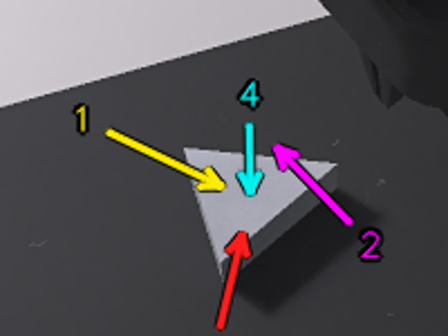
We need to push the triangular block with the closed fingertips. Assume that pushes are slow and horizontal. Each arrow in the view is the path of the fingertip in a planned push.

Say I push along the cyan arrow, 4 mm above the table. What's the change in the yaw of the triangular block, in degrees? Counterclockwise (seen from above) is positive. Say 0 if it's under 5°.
0

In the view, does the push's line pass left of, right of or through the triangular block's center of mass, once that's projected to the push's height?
Through it

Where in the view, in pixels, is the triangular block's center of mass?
[248, 202]

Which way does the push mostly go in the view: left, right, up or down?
down

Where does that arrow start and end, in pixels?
From [249, 125] to [250, 192]
